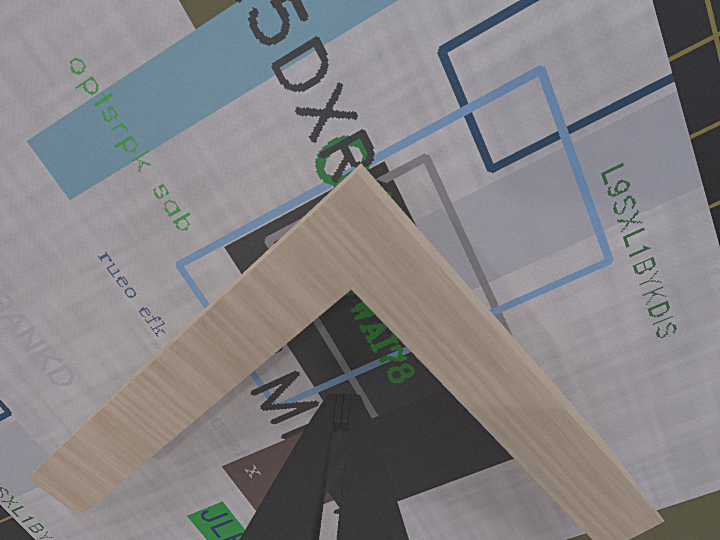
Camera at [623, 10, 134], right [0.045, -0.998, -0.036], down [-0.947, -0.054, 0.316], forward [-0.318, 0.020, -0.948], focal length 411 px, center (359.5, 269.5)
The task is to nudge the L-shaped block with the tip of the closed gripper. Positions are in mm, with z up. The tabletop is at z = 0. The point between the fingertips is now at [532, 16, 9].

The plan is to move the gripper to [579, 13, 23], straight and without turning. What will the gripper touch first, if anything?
The L-shaped block

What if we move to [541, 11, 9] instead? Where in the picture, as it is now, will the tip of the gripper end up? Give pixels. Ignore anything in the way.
[359, 377]
